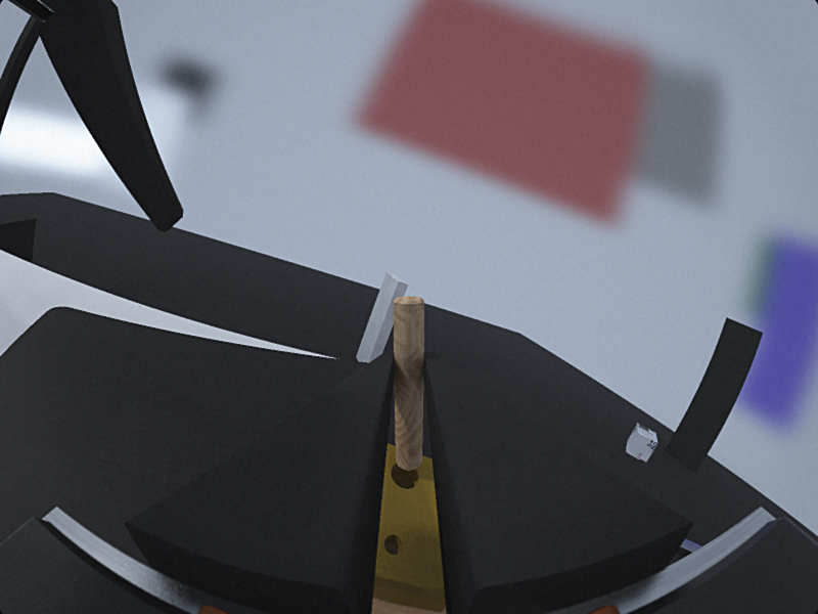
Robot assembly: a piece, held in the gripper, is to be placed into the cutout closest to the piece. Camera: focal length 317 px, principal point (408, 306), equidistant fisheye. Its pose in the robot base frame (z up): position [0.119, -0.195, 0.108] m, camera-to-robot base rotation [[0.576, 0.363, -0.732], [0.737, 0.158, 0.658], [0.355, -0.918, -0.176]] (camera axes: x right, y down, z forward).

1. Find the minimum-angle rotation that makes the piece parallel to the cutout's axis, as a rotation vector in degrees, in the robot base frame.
[-15, 15, 0]

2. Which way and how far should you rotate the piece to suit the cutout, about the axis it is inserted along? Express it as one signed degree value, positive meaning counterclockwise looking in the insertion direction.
-5°

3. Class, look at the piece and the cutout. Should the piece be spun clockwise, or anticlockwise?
clockwise

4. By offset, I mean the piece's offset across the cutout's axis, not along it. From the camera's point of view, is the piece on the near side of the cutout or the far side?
The far side.

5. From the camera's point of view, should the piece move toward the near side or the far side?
Toward the near side.

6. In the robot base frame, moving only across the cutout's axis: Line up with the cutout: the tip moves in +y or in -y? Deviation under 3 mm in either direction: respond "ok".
-y

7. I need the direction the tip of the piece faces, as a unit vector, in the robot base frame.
[0.25, 0.25, -0.93]

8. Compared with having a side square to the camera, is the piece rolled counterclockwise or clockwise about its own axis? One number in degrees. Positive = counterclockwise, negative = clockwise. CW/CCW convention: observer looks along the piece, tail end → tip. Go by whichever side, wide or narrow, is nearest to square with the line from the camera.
0

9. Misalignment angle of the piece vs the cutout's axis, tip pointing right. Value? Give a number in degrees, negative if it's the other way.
21

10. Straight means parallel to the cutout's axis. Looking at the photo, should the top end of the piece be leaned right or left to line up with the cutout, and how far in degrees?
Right, 21°

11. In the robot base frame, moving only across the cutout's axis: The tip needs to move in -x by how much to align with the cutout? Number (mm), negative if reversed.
-5.9

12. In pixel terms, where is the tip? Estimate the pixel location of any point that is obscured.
(409, 460)

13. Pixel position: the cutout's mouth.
(404, 475)

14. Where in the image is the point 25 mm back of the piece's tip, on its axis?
(409, 411)

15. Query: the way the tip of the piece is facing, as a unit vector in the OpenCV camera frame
[0.00, 0.99, 0.15]

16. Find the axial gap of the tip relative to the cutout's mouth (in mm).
1.9

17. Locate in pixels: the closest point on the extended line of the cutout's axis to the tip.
(406, 471)

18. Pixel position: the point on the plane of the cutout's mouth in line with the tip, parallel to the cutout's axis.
(407, 463)
